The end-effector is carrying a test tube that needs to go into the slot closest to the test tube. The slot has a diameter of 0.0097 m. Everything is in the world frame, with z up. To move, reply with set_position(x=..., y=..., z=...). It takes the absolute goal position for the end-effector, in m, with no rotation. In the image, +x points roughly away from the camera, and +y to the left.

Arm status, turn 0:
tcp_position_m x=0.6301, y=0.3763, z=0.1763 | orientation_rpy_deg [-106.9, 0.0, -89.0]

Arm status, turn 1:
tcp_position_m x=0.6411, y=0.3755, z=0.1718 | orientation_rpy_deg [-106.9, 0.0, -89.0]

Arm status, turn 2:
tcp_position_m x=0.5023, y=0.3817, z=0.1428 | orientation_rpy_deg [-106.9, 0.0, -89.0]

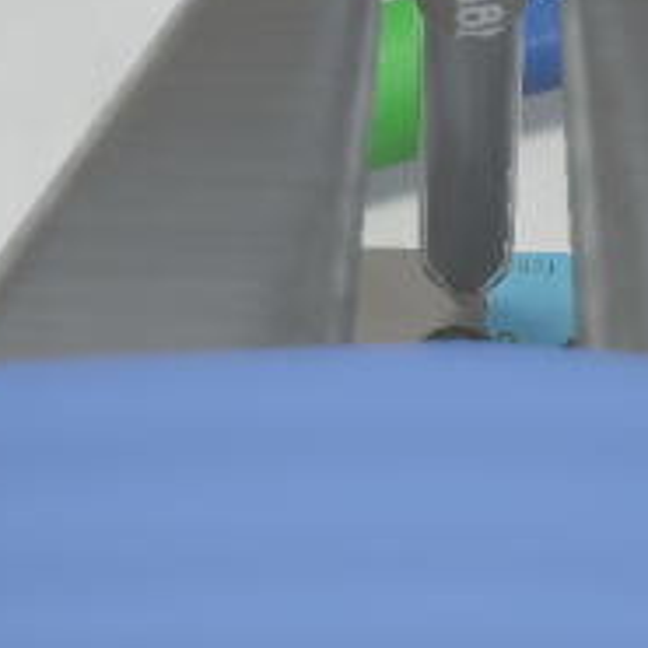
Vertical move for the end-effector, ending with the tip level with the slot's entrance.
set_position(x=0.5023, y=0.3817, z=0.1358)

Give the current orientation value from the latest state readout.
[-106.9, 0.0, -89.0]

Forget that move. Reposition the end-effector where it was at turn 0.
set_position(x=0.6301, y=0.3763, z=0.1763)
